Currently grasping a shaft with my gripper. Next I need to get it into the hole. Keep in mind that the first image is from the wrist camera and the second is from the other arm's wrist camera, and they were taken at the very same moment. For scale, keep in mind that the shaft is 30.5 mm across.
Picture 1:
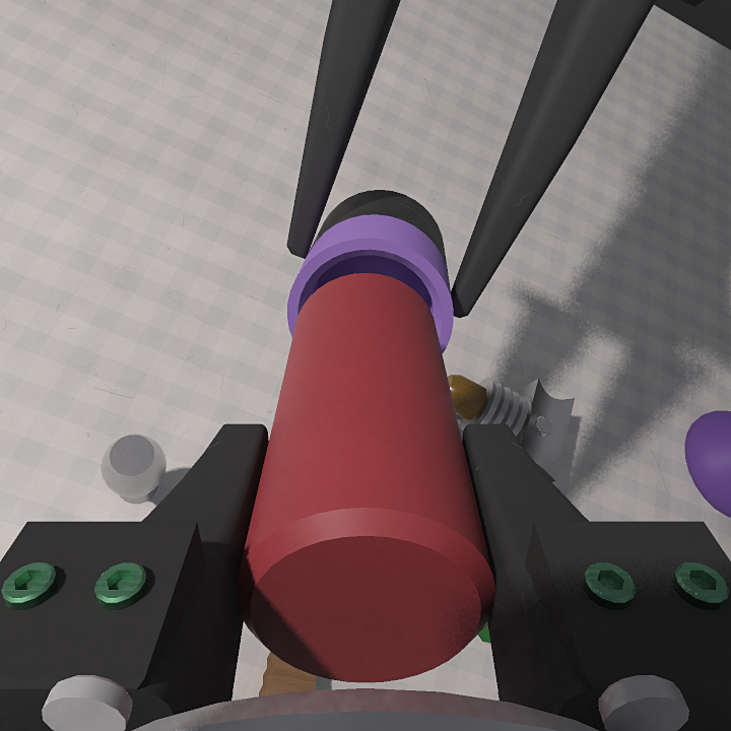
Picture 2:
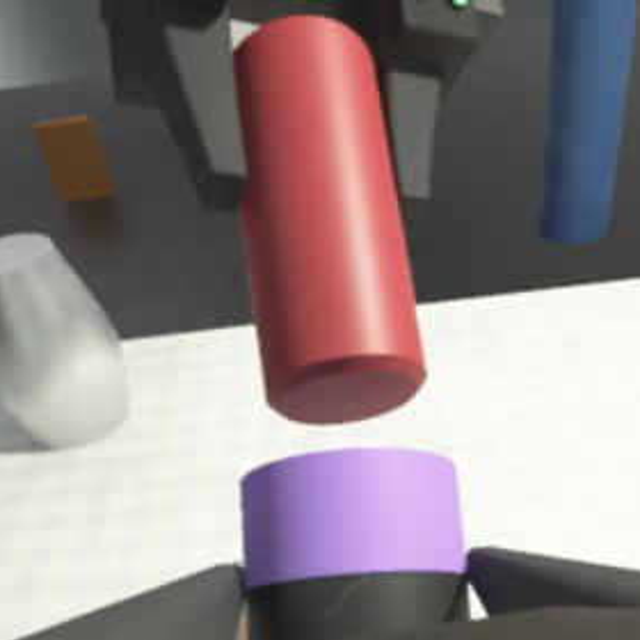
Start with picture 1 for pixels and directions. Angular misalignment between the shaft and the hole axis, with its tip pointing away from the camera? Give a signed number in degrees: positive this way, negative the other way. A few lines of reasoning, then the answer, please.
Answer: If it were straight, the shaft would be seen about 27° from end-on
It's seen about 28° from end-on
Its tail end leans 28 - 27 = 1° further from the camera, so its tip points nearer to the camera
So: -1
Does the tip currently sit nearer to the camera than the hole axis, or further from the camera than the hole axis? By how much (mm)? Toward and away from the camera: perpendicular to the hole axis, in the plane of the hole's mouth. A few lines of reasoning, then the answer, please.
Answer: Picture 1: tip at (365, 335), hole at (369, 319)
Picture 2: tip at (348, 400), hole at (348, 479)
Let g be the gap along the axis, d the offset away from picture 1's camera, and s the offset to the right in picture 1
s ≈ -0.3 mm
In picture 1 it looks 3.5 mm out along the axis: 0.43 g + 0.91 d = 3.5
In picture 2 it looks 14.7 mm out along the axis: 0.97 g - 0.24 d + 0.06 s = 14.7
Solving: g = 14.4 mm, d = -3.0 mm
So: nearer, 3.0 mm
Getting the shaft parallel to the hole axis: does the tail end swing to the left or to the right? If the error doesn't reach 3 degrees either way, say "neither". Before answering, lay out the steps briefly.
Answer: Tip at (365, 335)
50 mm back along its center line: (365, 499)
If it were straight, that would be at (339, 491)
The difference has a component of 26.7 px to the right
At about 7.01 px/mm, that's 26.7 / 7.01 = 3.8 mm
Its tail end leans asin(3.8 / 50) = 4° that way, so its tip points to the left
So: left
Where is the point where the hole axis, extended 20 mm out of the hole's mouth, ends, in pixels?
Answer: (363, 359)
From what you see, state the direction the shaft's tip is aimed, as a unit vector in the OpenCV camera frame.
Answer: [0.00, -0.51, 0.86]
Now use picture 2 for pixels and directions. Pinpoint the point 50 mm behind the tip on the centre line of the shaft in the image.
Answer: (310, 160)
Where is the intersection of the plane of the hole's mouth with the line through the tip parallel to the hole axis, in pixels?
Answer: (353, 475)
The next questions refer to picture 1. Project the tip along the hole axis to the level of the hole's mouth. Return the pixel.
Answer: (369, 308)
